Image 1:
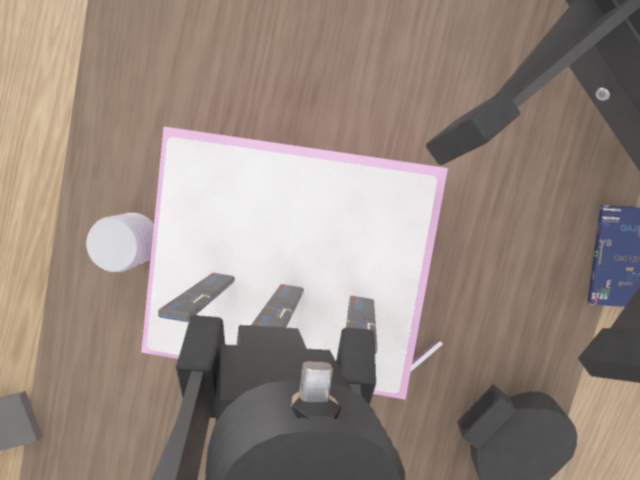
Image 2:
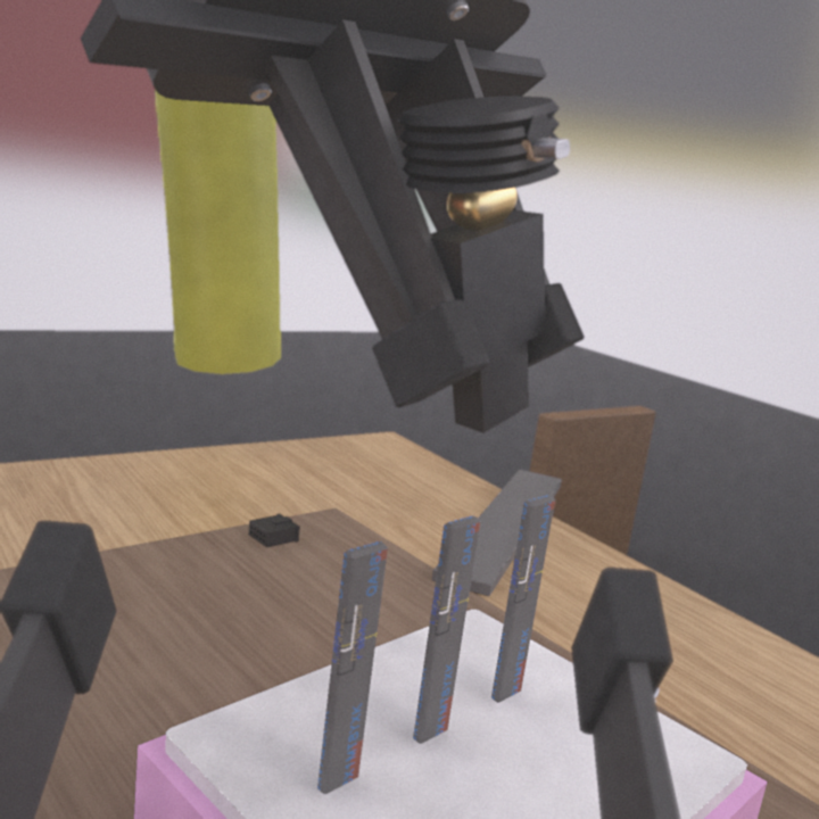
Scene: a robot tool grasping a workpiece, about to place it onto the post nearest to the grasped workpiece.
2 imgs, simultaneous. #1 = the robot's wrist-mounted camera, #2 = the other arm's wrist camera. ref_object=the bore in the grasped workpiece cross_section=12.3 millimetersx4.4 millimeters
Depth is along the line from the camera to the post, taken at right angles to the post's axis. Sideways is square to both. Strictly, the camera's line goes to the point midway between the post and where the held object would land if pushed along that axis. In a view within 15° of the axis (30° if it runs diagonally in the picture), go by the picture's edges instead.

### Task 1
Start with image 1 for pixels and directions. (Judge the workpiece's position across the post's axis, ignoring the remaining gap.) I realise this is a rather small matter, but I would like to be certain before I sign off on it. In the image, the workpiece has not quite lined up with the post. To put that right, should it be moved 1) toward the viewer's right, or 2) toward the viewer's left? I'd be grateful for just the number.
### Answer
2

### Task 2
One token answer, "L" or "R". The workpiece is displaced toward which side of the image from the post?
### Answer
R

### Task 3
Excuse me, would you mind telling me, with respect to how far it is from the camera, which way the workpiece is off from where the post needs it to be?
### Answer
Too near the camera

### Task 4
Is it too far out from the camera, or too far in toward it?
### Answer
Too far in toward the camera, 10 mm.

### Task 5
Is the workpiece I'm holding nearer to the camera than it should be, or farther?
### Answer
It's nearer than it should be.

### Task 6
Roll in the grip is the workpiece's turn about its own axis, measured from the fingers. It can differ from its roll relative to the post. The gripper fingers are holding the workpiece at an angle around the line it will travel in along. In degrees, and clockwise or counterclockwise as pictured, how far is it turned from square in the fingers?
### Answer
3 degrees, clockwise

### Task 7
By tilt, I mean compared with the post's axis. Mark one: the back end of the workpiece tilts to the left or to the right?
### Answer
right
